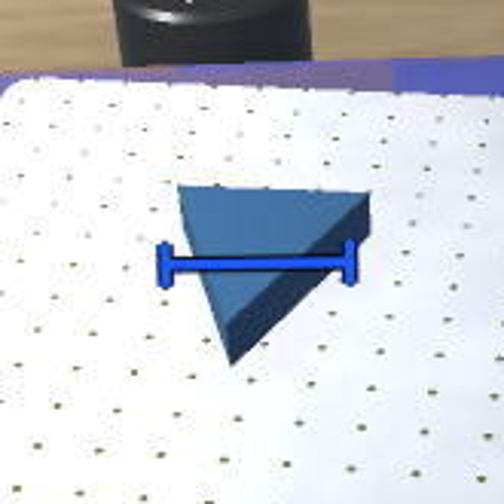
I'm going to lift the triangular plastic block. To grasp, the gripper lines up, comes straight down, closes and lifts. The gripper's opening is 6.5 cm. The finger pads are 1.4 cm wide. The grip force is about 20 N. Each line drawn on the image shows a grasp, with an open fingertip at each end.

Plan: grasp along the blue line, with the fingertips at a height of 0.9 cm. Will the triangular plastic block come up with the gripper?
Yes.
